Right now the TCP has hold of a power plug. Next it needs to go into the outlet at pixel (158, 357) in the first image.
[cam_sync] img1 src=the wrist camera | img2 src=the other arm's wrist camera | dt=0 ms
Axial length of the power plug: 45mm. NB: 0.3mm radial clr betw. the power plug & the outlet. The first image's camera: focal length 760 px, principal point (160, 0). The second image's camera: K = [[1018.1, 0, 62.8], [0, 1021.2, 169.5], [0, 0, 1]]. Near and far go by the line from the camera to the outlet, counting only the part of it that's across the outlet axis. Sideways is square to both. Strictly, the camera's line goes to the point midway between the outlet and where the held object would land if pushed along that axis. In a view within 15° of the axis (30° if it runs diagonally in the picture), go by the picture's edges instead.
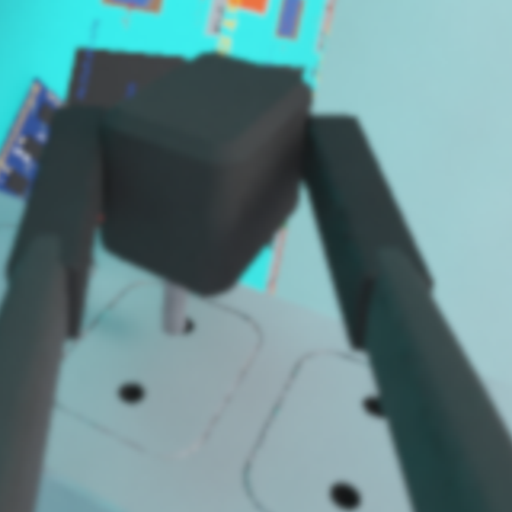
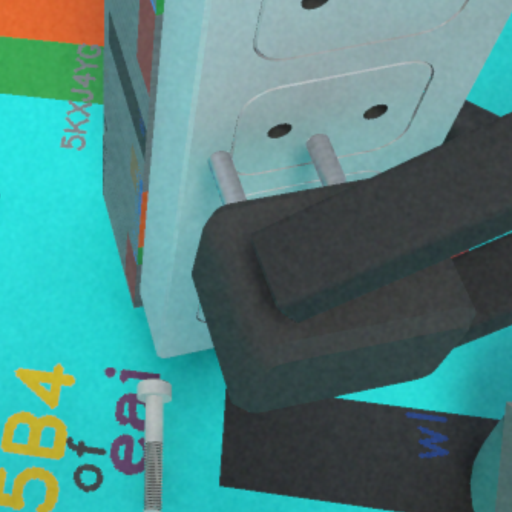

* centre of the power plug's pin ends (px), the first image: (197, 300)
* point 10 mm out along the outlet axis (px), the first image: (160, 311)
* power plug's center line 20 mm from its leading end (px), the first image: (205, 211)
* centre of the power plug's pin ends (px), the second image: (267, 147)
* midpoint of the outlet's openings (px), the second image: (327, 121)
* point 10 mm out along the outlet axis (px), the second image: (346, 165)
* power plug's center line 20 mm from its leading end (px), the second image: (303, 240)
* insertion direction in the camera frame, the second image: [-0.21, -0.83, 0.52]
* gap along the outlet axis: 3.7 mm
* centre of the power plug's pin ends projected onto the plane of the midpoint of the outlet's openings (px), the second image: (261, 131)
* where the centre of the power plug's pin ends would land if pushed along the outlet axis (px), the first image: (196, 315)

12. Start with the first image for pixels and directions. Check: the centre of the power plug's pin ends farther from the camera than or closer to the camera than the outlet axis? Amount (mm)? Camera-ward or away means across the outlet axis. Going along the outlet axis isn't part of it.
11.5 mm farther

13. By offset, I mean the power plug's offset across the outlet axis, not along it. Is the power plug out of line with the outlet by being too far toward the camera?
No

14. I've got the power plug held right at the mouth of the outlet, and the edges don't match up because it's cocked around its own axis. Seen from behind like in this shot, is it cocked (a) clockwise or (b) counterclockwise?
a

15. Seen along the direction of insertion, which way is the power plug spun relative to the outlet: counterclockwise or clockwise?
It's spun clockwise.

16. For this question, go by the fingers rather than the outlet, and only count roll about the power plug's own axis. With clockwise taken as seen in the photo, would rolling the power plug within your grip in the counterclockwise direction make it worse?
No

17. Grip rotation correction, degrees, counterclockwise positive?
+30°

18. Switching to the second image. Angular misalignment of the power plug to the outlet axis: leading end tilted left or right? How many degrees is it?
0 deg
